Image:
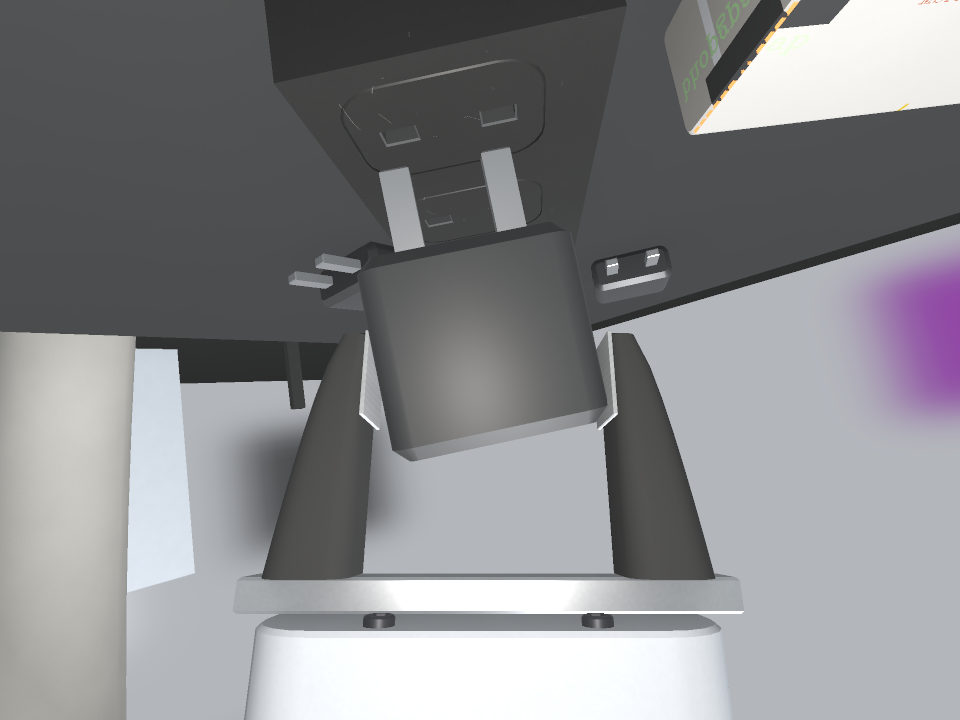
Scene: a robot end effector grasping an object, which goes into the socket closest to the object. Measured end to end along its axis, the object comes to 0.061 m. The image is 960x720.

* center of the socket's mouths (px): [449, 126]
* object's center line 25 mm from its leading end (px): [468, 274]
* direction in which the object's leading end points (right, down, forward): [-0.20, -0.98, 0.03]
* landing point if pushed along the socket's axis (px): [438, 126]
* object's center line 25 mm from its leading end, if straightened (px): [463, 271]
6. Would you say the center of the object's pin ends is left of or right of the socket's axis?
left
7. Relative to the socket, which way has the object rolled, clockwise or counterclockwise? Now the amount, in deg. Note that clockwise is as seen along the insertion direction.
5° clockwise
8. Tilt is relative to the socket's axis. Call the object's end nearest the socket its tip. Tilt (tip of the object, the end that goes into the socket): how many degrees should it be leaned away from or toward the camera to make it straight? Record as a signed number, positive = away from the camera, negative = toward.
7°
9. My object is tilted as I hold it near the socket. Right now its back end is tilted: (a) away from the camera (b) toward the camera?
a
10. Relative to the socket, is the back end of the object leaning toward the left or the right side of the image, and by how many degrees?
Toward the right side, 2 degrees
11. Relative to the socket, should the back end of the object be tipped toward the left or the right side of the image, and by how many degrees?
Toward the left side, 2 degrees
